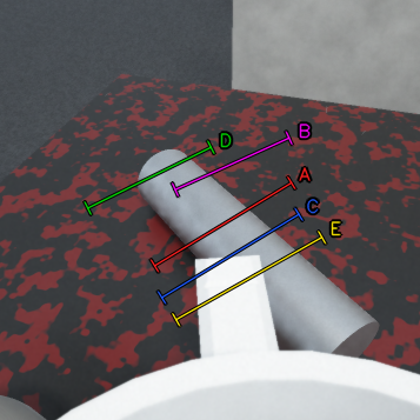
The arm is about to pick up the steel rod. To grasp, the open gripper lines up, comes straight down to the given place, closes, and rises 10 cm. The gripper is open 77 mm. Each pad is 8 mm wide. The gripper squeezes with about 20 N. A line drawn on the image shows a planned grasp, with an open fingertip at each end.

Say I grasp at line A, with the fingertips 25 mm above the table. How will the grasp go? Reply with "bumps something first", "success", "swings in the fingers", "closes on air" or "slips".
slips
